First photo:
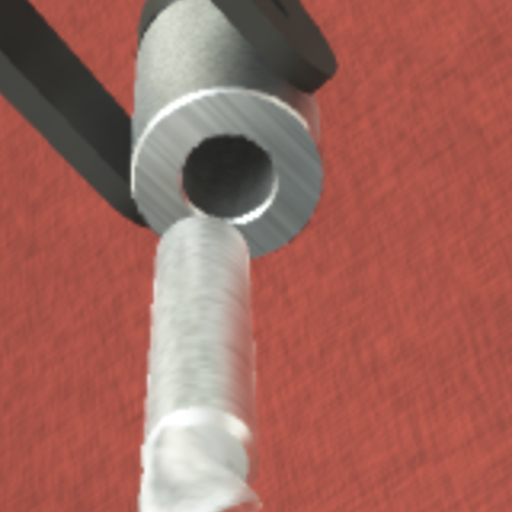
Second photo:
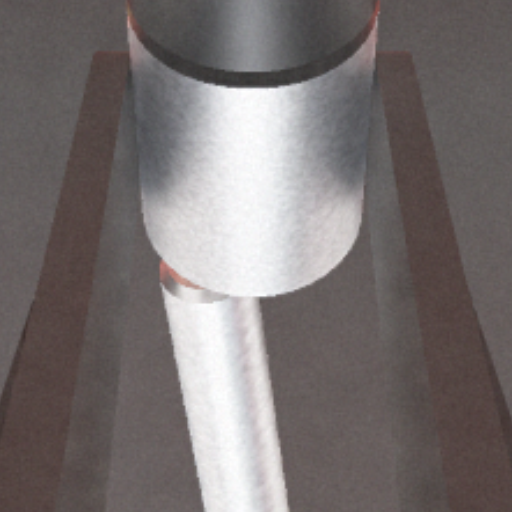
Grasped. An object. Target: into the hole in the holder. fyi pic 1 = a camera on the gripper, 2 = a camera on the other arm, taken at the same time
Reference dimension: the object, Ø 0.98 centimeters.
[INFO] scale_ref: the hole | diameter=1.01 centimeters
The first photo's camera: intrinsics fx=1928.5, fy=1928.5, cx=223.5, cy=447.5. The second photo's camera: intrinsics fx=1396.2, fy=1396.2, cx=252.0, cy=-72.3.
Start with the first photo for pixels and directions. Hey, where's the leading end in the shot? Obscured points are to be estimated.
[202, 256]
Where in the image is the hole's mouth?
[228, 179]
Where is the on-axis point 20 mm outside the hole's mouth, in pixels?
[231, 272]
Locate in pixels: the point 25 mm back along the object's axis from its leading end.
[201, 351]
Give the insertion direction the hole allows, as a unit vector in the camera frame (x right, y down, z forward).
[-0.02, -0.58, 0.82]
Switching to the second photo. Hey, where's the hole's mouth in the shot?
[252, 206]
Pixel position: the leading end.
[205, 260]
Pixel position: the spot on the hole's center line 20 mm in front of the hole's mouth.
[252, 325]
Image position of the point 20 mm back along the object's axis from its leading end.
[226, 386]
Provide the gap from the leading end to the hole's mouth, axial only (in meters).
0.010 m
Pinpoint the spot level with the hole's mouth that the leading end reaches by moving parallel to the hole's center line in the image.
[203, 199]
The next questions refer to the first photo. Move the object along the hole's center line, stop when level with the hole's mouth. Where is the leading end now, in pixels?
[201, 211]
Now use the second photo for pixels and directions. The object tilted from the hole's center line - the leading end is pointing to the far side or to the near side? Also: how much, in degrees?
far side, 6.8°
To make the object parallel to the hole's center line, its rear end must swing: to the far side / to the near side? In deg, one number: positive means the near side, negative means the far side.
-6.8
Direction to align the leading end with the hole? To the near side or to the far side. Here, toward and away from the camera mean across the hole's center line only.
near side
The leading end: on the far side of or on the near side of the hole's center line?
far side
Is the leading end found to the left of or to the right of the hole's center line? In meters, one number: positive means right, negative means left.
-0.005
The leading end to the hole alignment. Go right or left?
right
